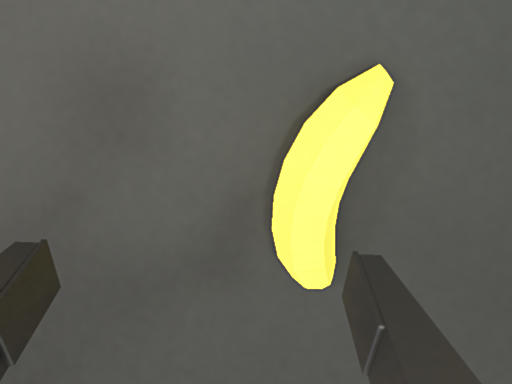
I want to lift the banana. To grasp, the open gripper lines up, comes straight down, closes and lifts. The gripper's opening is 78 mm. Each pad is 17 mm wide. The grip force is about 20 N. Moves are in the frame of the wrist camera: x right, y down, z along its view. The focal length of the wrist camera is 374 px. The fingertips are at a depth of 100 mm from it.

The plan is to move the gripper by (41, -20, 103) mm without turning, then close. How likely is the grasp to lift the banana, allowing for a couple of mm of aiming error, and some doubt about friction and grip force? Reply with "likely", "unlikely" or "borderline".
borderline

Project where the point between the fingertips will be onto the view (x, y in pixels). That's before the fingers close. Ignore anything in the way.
(304, 192)

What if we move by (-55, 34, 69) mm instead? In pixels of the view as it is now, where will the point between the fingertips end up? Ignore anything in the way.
(102, 312)
